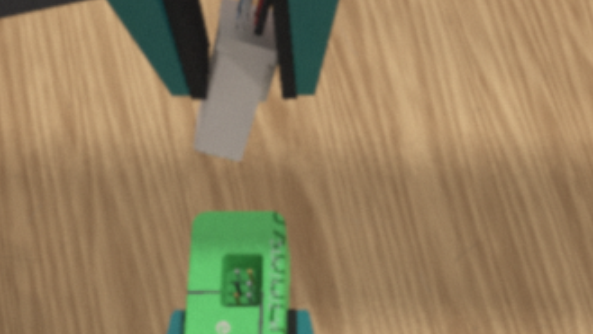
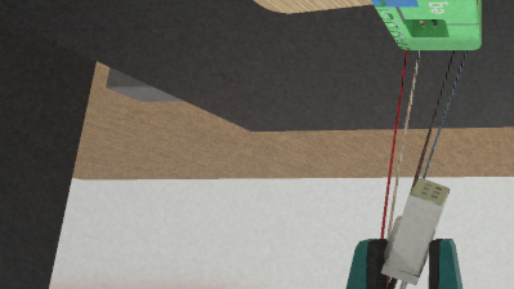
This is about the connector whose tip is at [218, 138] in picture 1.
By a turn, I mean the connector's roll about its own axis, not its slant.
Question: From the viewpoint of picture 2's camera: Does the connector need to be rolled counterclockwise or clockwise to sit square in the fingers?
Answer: counterclockwise
